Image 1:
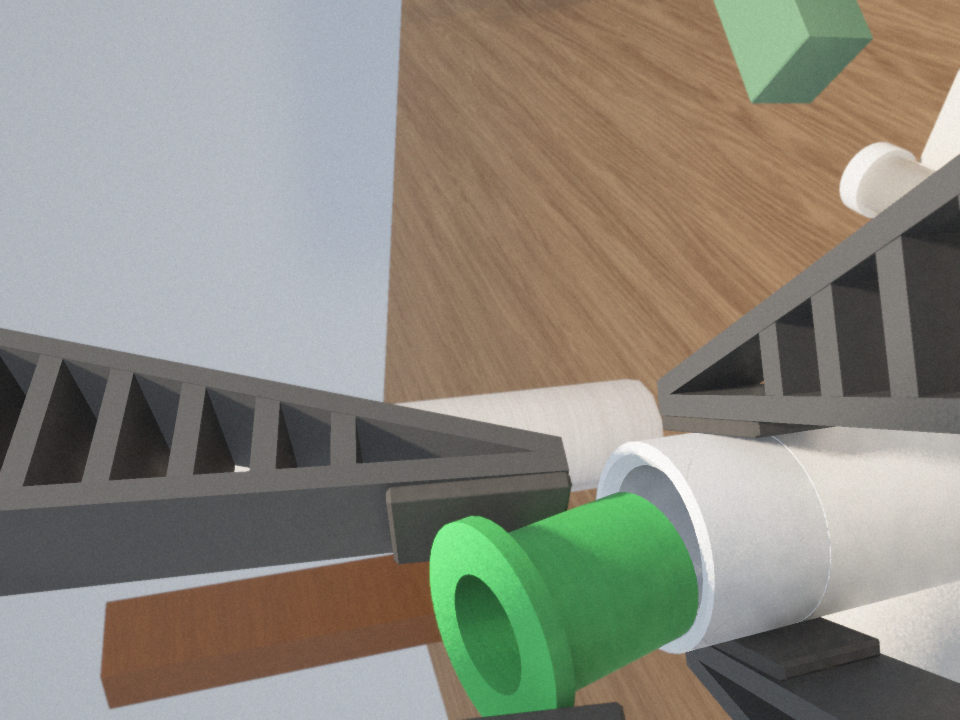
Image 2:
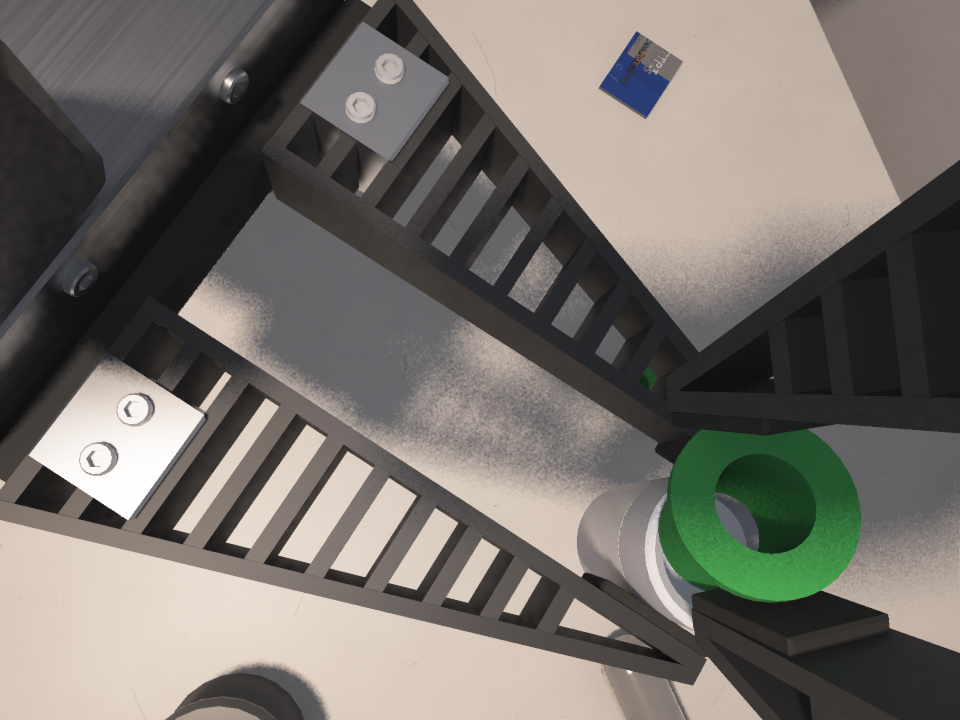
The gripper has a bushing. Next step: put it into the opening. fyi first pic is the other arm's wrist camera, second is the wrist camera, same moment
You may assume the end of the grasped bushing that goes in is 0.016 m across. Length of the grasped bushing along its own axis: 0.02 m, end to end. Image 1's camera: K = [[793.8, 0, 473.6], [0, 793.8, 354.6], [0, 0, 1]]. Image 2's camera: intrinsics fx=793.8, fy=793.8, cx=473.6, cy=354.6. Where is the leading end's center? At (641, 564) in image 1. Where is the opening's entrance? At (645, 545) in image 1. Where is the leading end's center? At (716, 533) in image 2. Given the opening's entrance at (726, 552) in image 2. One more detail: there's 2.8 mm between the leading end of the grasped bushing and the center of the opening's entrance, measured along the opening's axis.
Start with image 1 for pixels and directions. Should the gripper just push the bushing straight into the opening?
Not yet. Swing the bushing's tail end 9.3 degrees toward the top of the picture and 7.3 degrees away from the viewer, pivoting on its leading end. Shift the bushing 1.9 mm toward the top of the picture and 3.0 mm away from the viewer. Then slide it straight in.
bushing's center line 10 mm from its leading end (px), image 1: (567, 597)
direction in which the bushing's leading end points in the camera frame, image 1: [0.85, -0.20, 0.50]
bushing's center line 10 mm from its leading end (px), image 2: (739, 519)
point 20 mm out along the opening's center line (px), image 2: (793, 558)
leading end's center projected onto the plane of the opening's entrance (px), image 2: (709, 533)
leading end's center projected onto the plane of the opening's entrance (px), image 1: (663, 560)
